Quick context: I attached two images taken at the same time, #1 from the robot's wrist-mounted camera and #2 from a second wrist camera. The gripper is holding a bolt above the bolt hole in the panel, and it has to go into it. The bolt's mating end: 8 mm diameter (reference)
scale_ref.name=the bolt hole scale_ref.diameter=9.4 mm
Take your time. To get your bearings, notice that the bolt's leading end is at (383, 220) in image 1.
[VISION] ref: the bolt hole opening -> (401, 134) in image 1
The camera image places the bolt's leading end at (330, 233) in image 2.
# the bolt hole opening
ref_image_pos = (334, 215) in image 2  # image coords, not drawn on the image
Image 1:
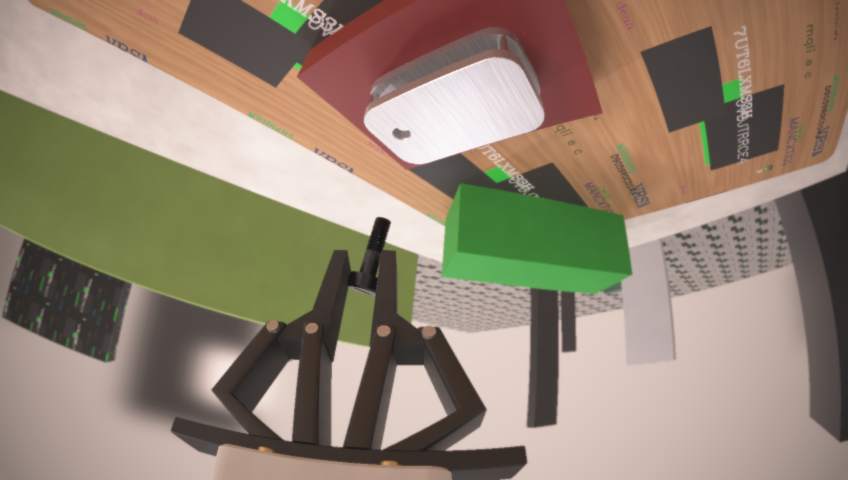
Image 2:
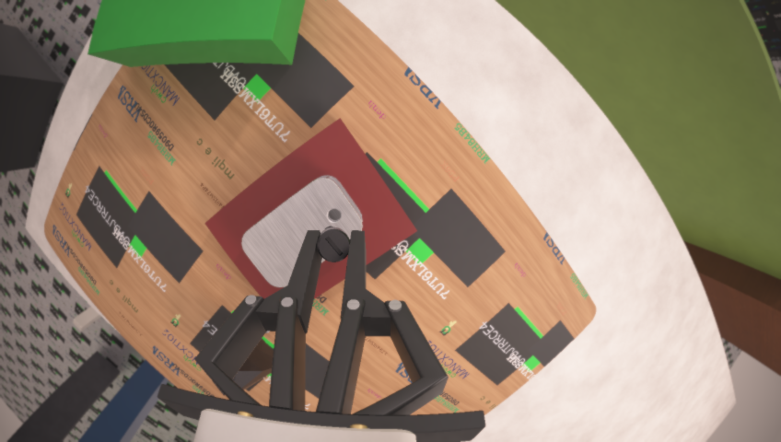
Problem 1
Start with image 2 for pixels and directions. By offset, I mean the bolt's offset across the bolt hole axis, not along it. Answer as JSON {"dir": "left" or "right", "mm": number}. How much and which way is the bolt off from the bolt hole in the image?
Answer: {"dir": "right", "mm": 2}
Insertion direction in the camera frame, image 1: [0.09, -0.91, 0.41]
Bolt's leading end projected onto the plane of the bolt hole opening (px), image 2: (337, 214)
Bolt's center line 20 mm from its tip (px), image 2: (332, 240)
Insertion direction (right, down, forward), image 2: [-0.09, -0.21, 0.97]
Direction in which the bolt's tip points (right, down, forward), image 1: [0.23, -0.92, 0.33]

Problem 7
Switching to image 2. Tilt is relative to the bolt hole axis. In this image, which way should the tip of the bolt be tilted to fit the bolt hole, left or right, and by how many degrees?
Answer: Right, 8 degrees

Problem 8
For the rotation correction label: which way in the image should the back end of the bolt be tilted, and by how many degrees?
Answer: Left, 8°
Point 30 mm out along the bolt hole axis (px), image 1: (394, 179)

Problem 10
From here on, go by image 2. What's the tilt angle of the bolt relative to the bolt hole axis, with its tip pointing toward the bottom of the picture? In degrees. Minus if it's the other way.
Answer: 4
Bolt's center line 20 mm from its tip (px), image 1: (371, 260)
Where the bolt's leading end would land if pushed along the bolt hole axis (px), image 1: (397, 134)
